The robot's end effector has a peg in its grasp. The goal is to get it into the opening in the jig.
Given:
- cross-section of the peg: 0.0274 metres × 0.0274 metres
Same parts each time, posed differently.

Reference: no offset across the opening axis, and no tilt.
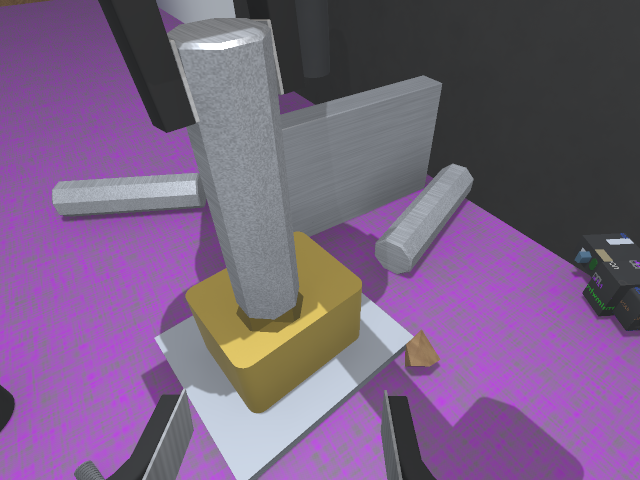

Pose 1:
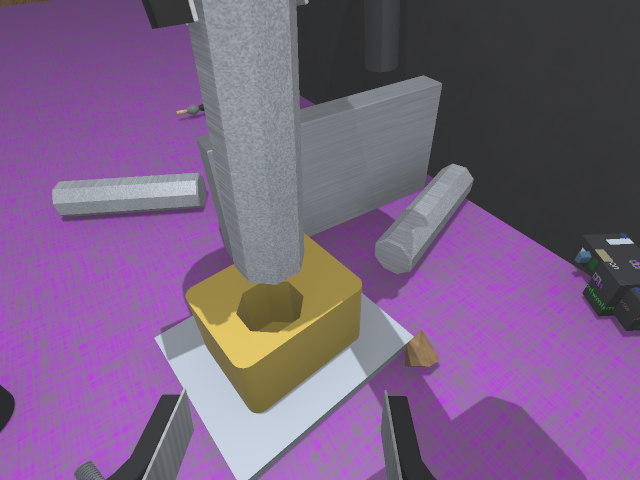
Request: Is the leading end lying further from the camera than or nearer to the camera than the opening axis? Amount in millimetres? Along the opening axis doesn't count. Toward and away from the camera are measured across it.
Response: 2.4 mm nearer
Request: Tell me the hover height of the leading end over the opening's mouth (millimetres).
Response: 31.0

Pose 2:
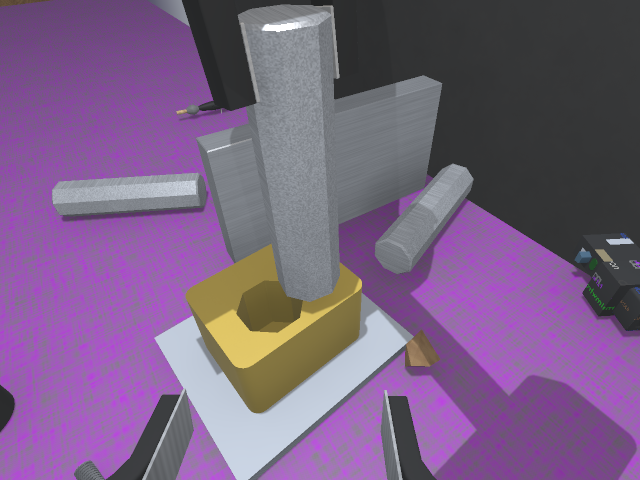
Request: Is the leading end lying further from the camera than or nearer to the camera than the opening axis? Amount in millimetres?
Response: 5.3 mm further
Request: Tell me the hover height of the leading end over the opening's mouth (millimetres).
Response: 8.0

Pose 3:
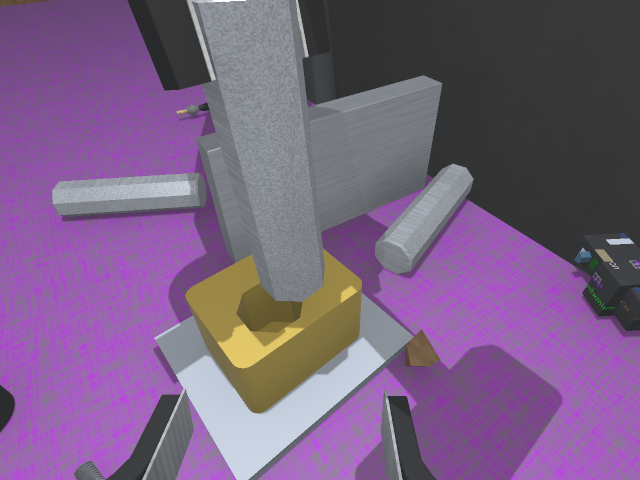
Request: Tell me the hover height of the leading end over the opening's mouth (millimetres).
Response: 18.0

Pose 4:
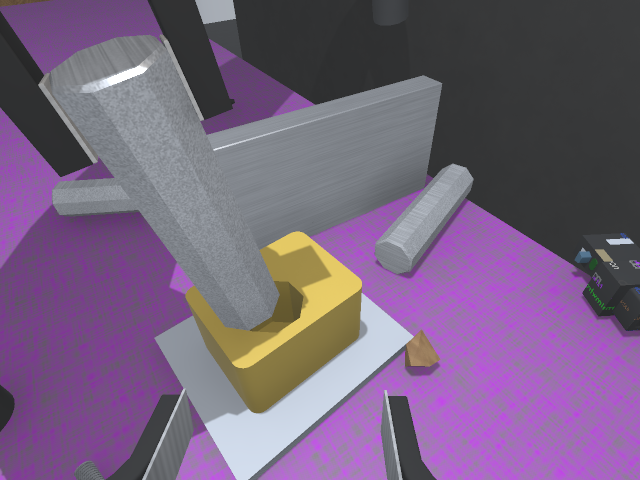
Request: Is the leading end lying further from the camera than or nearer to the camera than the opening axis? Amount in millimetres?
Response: 1.4 mm nearer
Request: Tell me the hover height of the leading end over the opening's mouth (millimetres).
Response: 7.0

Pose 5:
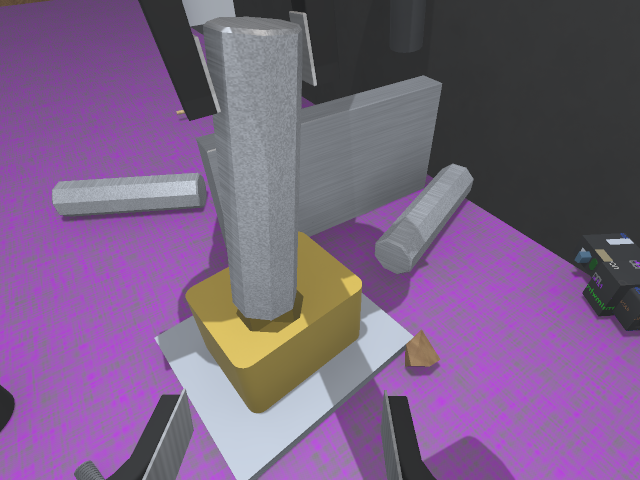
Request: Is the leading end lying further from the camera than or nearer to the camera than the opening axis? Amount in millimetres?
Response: 1.2 mm nearer
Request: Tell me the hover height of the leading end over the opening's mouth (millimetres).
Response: 6.8

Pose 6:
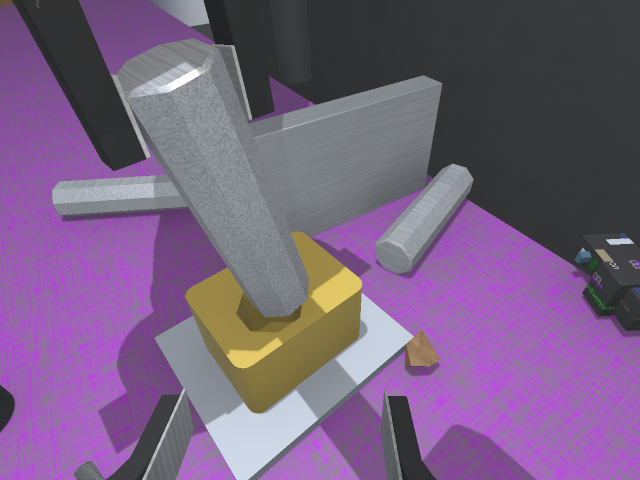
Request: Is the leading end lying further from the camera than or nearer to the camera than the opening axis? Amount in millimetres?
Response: 2.9 mm further
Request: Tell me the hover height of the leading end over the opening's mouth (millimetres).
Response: 4.4

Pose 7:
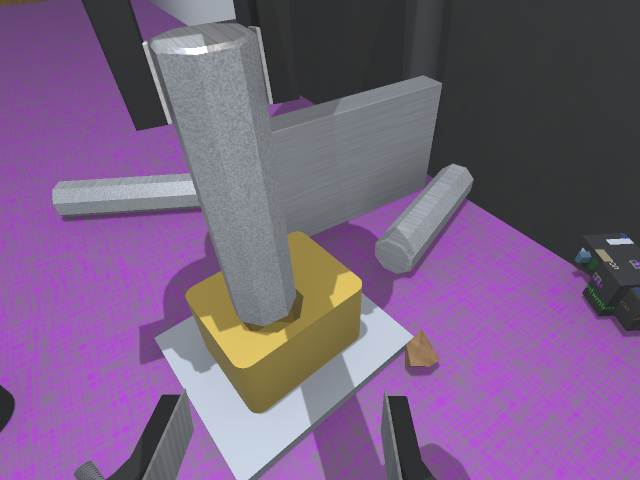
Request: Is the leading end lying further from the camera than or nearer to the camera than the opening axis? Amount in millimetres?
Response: 1.9 mm nearer
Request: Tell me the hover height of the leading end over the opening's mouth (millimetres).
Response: 5.8
